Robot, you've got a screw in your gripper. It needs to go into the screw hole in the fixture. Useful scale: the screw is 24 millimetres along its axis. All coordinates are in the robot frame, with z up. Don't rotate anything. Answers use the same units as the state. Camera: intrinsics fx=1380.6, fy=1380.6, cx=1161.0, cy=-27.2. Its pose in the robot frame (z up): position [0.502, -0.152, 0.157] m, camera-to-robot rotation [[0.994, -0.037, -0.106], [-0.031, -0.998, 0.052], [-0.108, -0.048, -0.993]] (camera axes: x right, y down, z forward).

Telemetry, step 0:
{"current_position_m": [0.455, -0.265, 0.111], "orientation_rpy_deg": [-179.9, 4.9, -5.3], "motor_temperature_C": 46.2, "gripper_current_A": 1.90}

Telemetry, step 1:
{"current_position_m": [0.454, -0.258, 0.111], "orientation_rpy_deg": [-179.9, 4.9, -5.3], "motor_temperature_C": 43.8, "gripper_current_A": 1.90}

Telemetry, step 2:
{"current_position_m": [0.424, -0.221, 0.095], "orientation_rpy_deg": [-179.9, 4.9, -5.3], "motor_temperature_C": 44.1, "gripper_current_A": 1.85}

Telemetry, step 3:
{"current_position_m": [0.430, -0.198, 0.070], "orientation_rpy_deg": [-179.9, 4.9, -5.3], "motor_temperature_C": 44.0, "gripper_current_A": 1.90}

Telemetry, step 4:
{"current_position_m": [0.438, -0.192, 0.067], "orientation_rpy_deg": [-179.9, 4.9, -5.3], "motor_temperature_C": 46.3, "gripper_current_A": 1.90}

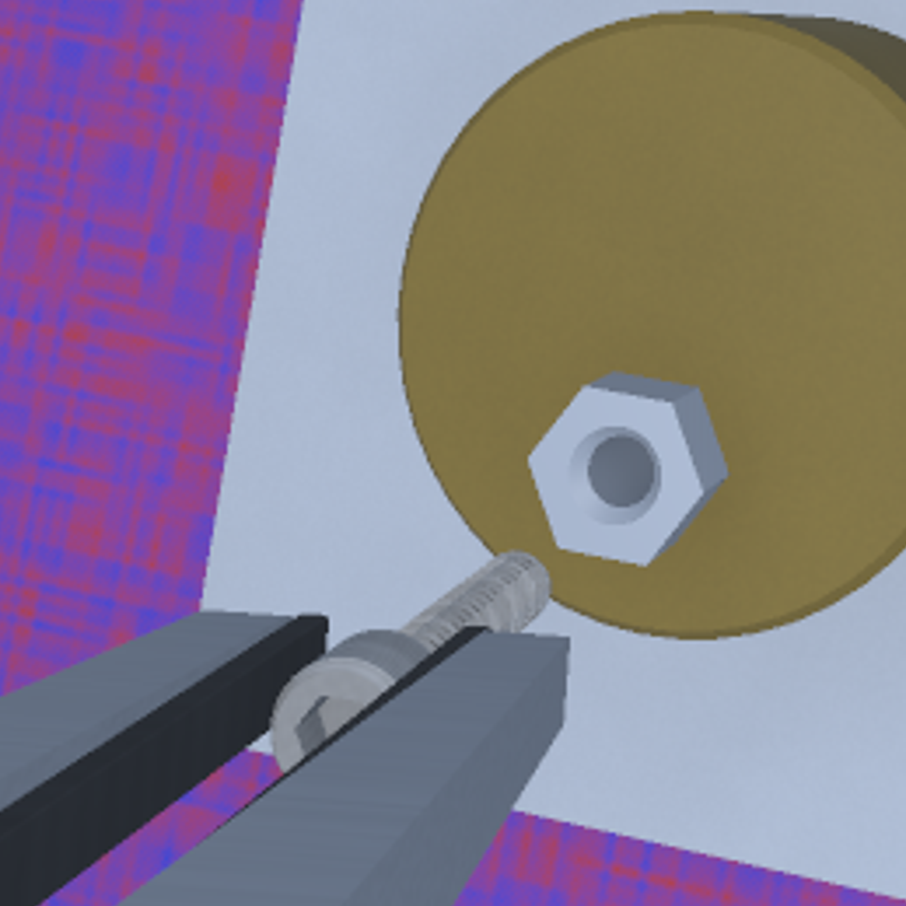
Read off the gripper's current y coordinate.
-0.192

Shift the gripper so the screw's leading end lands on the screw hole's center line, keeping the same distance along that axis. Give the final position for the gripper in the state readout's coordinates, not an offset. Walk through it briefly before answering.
Now at [0.438, -0.192, 0.067]
Move by [-0.004, 0.002, 0.000]
x: 0.438 - 0.004 = 0.434
y: -0.192 + 0.002 = -0.190
z: 0.067 + 0.000 = 0.067
So: [0.434, -0.190, 0.067]

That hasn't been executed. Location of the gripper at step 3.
[0.430, -0.198, 0.070]

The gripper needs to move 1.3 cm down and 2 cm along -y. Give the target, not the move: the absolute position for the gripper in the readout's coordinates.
[0.438, -0.212, 0.054]
